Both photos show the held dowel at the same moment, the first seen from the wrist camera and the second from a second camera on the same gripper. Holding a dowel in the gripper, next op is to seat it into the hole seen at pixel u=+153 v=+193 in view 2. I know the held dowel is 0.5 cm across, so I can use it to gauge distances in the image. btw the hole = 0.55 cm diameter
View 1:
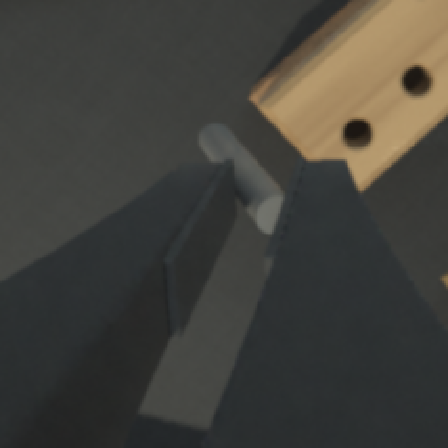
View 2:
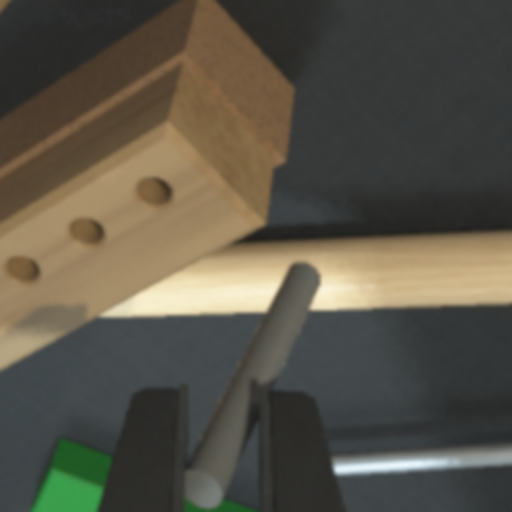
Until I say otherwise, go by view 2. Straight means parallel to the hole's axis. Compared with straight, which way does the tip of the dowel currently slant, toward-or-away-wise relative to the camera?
Away from the camera
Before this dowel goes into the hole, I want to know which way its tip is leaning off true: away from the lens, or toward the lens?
Away from the lens
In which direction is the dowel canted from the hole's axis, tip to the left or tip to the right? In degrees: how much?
Right, 15°
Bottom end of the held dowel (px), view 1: [215, 138]
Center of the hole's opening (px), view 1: [358, 133]
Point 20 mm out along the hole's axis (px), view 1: [368, 150]
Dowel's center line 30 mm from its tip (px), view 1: [258, 193]
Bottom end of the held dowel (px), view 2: [304, 277]
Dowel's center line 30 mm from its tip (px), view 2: [230, 428]
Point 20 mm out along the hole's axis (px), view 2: [128, 291]
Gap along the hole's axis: 12.2 mm
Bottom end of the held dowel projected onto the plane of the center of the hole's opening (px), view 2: [309, 217]
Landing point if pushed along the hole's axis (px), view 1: [219, 128]
